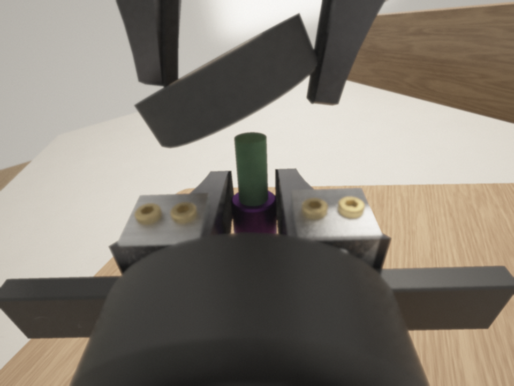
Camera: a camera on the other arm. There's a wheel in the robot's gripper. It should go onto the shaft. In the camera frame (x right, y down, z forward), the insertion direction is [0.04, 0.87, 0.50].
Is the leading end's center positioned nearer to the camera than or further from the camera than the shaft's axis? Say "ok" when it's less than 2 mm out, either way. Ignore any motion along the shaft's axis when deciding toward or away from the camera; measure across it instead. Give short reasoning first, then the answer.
Leading end at [237, 103], shaft at [250, 137]
Gap along the axis ≈ 9.7 mm
Pushed straight on, it lands at [239, 136]
Its miss has a component of 1.5 px further from the camera
Scale that way ≈ 1.18 px/mm
Offset = 1.5 / 1.18 = 1.3 mm
Answer: ok

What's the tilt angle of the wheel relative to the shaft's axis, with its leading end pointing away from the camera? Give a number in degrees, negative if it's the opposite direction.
-4
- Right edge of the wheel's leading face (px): [316, 61]
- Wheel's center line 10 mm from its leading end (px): [219, 68]
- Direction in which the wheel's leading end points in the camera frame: [0.45, 0.80, 0.41]
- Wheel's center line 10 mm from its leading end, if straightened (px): [234, 64]
